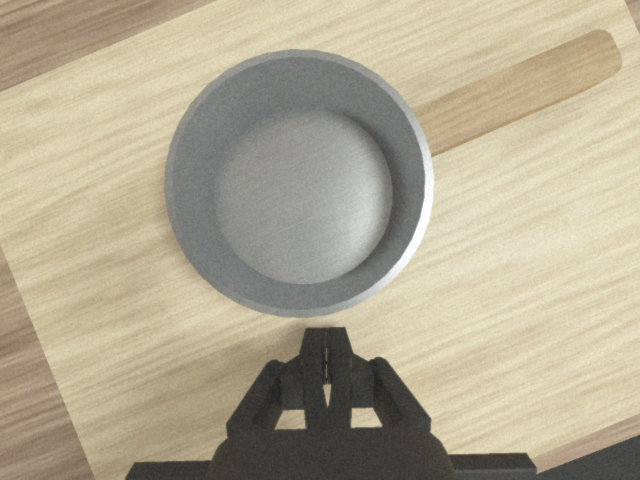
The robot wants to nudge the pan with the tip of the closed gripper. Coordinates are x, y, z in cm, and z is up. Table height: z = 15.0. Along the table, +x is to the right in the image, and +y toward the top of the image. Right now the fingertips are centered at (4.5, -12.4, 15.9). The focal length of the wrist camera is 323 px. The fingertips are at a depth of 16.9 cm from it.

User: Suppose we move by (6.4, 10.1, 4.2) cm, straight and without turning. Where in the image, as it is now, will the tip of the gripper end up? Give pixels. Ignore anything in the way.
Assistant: (488, 119)

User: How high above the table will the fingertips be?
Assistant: 5.0 cm

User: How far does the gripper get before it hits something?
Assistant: About 2.1 cm
